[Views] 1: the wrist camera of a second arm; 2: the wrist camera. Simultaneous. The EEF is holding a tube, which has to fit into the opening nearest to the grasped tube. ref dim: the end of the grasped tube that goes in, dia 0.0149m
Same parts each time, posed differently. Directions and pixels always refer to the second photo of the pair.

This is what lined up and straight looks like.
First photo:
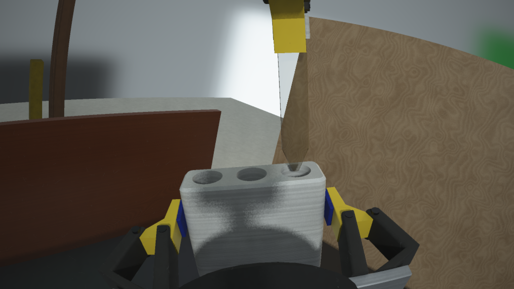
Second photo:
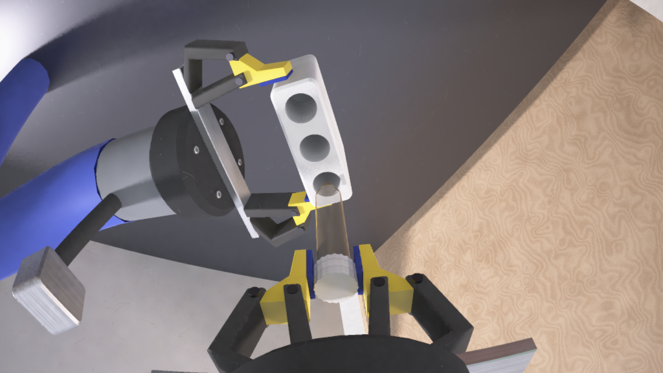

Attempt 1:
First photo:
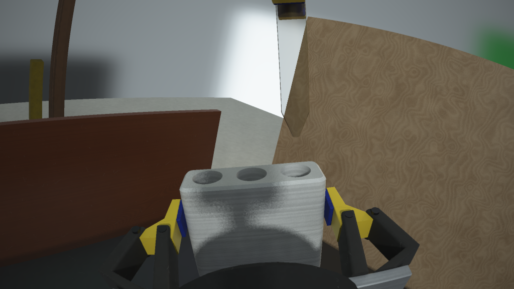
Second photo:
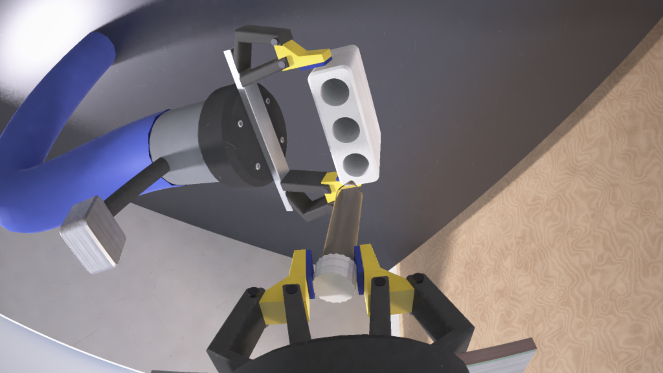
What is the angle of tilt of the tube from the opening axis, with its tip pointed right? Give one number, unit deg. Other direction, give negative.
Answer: 0

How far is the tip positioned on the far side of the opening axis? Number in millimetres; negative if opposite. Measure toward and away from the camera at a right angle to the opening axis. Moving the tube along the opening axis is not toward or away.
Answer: 0.7

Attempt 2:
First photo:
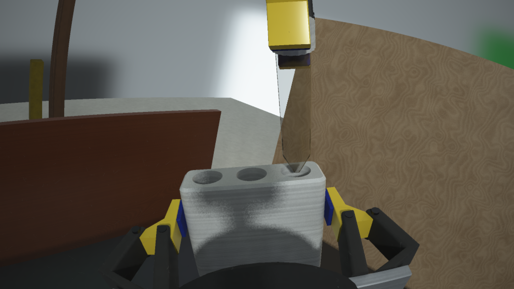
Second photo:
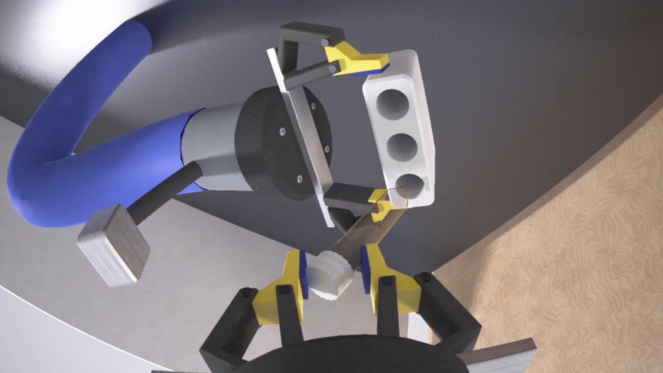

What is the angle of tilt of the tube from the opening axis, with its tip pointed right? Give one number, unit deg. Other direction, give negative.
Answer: 20

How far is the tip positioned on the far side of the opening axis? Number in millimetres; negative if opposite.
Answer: 0.9

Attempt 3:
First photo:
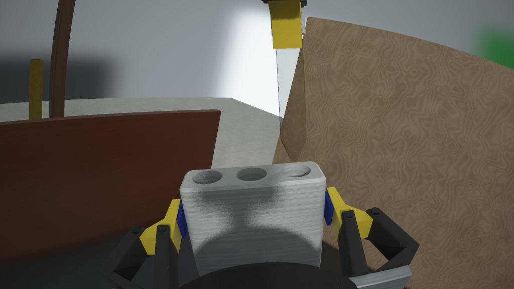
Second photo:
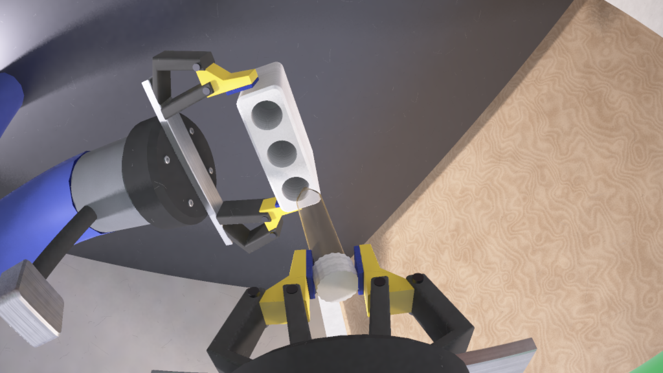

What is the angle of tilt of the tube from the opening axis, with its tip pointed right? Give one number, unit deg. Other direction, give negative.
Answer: -6

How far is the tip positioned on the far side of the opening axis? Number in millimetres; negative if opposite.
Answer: -1.2
